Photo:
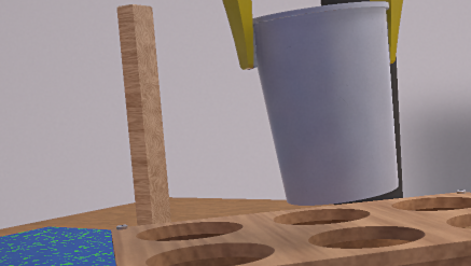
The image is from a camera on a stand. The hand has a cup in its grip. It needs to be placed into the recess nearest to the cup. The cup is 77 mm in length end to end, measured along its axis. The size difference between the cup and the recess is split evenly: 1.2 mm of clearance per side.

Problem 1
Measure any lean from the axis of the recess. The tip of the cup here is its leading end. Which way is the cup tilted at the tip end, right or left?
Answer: Right
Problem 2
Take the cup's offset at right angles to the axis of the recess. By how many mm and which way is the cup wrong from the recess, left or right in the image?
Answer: 9.4 mm left
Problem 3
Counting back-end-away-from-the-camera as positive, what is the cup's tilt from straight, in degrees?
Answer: -2 degrees
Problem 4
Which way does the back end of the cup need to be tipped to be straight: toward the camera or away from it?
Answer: The back end needs to be tipped away from the camera.
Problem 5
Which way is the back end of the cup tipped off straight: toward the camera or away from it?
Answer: The back end is tipped toward the camera.
